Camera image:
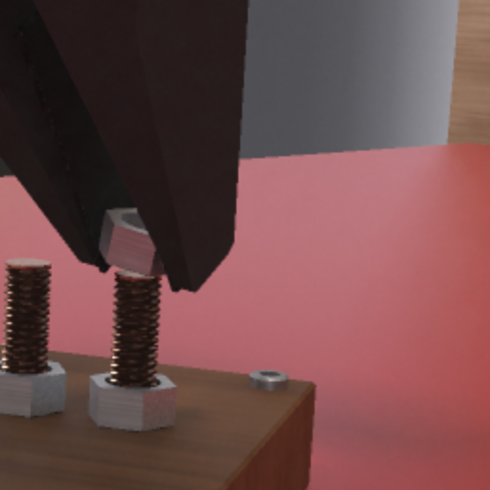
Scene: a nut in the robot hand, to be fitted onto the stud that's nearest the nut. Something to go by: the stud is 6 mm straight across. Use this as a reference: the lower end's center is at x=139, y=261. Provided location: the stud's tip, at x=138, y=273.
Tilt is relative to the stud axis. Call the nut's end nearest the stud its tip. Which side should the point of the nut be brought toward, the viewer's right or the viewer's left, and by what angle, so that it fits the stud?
The viewer's right, 10°
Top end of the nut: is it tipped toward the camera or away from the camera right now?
toward
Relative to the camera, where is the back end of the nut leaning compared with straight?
Toward the camera
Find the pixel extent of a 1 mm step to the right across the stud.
8.3
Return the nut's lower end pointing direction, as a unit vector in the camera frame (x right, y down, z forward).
[-0.21, 0.93, 0.32]
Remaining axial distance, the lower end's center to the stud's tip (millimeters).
1 mm
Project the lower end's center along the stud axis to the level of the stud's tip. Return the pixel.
x=138, y=271
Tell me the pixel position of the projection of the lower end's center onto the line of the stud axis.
x=138, y=263
